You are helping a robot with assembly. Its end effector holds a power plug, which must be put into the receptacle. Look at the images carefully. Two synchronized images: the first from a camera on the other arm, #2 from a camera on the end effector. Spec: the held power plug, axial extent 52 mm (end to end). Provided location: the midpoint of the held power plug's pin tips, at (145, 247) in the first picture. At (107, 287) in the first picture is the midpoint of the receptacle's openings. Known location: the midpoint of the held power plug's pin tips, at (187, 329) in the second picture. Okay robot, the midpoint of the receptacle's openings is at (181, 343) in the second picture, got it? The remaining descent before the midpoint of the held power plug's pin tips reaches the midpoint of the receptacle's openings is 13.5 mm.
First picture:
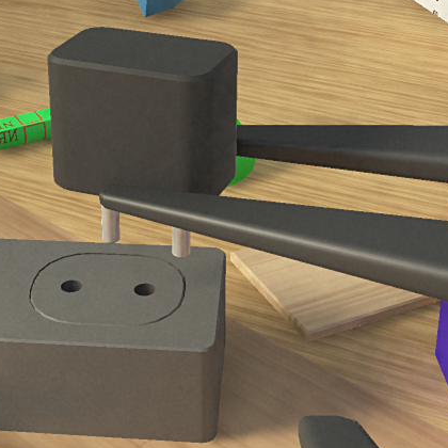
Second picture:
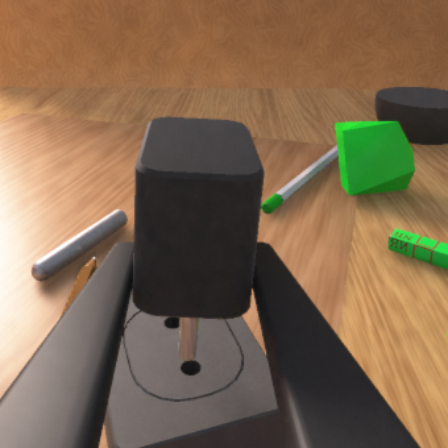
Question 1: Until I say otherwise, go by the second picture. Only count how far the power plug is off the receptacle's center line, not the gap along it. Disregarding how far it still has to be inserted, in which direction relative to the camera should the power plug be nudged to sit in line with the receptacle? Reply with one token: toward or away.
away
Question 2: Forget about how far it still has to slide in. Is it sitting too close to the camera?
Yes
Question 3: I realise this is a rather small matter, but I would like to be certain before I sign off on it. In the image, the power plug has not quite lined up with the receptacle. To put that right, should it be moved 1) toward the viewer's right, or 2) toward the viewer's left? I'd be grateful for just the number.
2
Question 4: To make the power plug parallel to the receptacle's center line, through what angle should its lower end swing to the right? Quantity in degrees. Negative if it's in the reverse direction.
4
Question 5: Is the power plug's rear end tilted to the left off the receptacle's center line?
no
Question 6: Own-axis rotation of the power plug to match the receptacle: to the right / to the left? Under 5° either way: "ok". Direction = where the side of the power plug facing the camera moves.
right
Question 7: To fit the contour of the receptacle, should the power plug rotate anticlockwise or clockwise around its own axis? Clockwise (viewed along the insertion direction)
anticlockwise
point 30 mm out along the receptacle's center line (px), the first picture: (102, 186)
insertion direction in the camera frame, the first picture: [0.03, 0.88, 0.48]
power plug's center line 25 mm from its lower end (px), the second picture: (192, 244)
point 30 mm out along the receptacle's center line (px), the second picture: (179, 253)
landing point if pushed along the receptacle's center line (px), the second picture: (188, 370)
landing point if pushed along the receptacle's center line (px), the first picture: (147, 291)
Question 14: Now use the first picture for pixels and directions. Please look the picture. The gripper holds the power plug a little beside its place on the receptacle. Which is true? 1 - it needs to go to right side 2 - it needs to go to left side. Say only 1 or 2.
2
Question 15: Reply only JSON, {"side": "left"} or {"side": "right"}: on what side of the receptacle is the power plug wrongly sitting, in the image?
{"side": "right"}
